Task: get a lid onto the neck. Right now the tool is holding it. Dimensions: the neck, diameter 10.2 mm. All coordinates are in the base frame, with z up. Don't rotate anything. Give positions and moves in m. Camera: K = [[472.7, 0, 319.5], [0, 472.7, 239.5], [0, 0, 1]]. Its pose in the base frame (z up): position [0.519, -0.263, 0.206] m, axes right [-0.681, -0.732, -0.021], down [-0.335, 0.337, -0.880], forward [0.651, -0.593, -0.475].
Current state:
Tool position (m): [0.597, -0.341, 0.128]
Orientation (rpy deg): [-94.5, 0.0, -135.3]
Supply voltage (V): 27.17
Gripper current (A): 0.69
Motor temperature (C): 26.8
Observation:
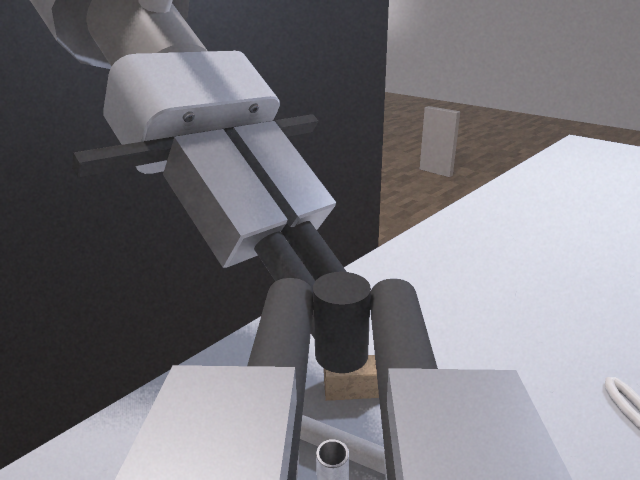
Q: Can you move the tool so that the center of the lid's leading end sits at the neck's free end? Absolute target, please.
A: [0.592, -0.332, 0.097]
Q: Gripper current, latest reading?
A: 0.69 A
